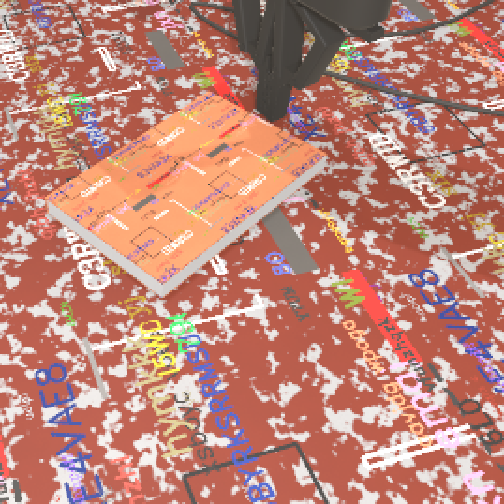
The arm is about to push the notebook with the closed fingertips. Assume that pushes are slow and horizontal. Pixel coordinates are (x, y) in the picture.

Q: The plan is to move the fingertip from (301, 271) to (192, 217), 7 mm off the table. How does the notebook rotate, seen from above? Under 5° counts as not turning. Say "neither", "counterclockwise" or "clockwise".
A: clockwise
